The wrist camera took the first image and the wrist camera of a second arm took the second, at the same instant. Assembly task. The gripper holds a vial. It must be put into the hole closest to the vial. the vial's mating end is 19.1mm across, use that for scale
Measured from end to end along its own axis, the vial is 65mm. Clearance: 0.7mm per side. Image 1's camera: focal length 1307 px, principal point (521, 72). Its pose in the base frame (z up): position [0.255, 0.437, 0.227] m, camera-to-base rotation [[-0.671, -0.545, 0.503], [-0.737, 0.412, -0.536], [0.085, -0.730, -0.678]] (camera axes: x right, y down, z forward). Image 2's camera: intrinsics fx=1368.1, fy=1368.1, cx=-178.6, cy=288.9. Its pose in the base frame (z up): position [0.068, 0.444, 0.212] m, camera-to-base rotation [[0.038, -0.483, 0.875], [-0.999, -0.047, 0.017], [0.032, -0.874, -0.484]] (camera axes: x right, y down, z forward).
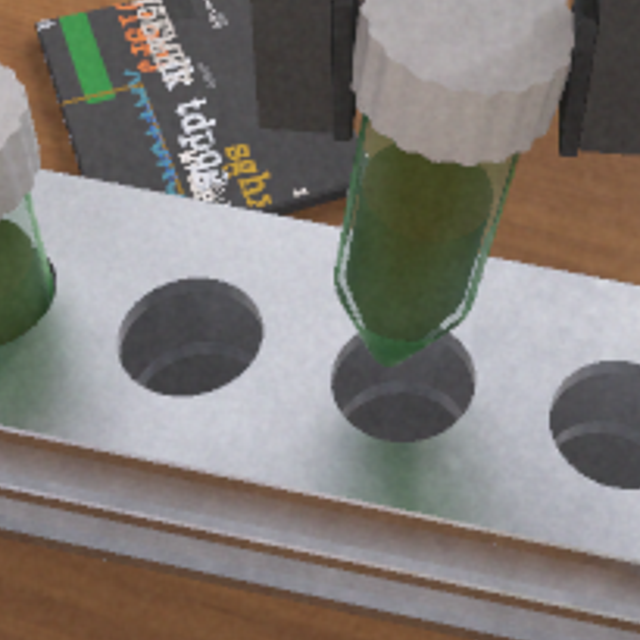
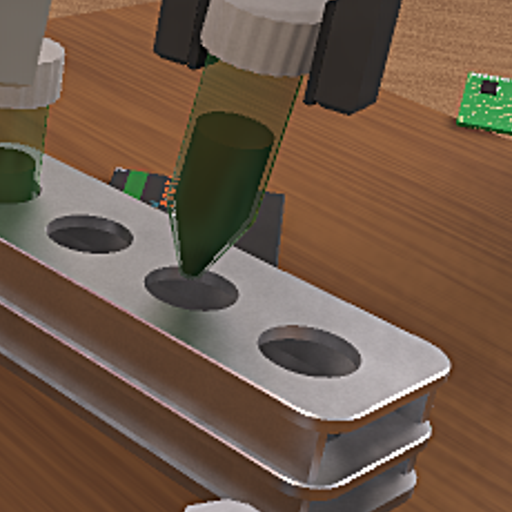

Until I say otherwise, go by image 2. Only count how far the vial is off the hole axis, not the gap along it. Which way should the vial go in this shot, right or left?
It should go right.
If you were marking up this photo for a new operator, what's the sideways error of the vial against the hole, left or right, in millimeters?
Left, 0.8 mm
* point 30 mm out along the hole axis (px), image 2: (214, 162)
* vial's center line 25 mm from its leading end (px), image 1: (414, 244)
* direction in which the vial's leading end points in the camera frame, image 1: [-0.21, 0.70, 0.68]
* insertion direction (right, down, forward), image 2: [-0.03, 0.87, 0.48]
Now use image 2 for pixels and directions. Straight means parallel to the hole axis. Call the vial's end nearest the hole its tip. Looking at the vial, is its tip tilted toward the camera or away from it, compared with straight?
away
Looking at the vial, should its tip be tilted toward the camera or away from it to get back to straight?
toward
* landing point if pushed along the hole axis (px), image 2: (189, 279)
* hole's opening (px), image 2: (191, 288)
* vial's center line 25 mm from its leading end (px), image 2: (220, 176)
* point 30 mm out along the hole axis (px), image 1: (409, 240)
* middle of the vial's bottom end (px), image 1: (388, 352)
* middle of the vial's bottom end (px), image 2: (190, 273)
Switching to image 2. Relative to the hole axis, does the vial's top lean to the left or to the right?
right
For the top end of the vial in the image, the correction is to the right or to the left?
left
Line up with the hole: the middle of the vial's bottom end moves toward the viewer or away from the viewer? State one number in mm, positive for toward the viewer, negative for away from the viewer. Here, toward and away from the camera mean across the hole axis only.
4.0
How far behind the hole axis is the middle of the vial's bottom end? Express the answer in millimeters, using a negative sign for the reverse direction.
4.0
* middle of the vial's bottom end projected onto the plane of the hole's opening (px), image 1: (387, 357)
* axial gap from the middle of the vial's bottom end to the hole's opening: 1.4 mm
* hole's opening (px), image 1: (403, 378)
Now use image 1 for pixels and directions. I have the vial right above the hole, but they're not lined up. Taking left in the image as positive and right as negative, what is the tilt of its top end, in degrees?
-7°
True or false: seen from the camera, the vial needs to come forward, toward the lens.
True
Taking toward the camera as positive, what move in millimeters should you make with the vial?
3.3 mm
